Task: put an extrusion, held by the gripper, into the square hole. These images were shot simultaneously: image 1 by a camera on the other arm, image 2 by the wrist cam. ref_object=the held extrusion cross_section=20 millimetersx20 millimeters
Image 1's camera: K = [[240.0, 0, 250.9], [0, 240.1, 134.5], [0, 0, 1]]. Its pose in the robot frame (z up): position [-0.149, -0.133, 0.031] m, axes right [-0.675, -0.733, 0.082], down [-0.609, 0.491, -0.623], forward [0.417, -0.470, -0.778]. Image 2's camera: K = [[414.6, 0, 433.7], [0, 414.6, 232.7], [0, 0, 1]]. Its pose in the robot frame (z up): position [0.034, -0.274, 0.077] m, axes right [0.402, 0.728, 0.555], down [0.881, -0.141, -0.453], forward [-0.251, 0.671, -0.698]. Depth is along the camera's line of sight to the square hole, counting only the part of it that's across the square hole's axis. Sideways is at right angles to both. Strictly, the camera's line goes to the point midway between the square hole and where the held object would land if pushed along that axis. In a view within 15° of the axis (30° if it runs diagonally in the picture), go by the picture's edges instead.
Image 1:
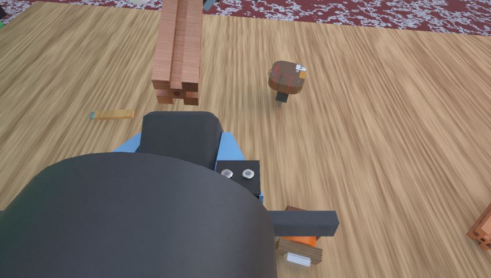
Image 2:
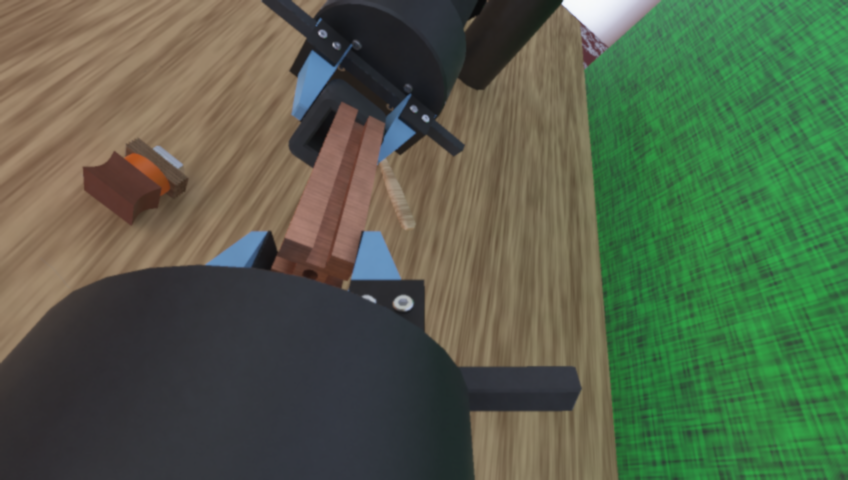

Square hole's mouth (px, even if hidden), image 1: (186, 121)
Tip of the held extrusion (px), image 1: (177, 93)
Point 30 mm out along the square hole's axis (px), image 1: (190, 69)
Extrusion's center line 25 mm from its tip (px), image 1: (180, 53)
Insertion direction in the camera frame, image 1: [0.00, 0.97, -0.26]
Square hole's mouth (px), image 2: (338, 142)
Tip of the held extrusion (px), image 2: (354, 131)
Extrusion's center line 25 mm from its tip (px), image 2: (345, 160)
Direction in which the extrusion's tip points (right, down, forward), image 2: [-0.01, -0.64, 0.77]
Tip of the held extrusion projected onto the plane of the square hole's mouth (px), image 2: (356, 125)
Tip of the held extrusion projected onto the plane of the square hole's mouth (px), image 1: (175, 113)
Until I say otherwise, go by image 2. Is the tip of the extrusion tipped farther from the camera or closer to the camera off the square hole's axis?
Closer
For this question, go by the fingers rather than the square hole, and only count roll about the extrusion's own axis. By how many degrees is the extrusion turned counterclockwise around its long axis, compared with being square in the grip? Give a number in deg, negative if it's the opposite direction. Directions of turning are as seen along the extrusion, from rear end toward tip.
-29
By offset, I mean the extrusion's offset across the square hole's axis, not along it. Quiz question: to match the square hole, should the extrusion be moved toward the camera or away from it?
Away from it
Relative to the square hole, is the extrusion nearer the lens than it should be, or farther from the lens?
Nearer
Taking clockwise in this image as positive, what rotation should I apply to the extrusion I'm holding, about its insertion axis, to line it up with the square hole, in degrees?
+11°
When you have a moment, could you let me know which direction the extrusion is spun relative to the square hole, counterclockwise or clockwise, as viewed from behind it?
Counterclockwise
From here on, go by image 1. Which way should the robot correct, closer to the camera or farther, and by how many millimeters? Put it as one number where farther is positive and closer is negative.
+11.1 mm
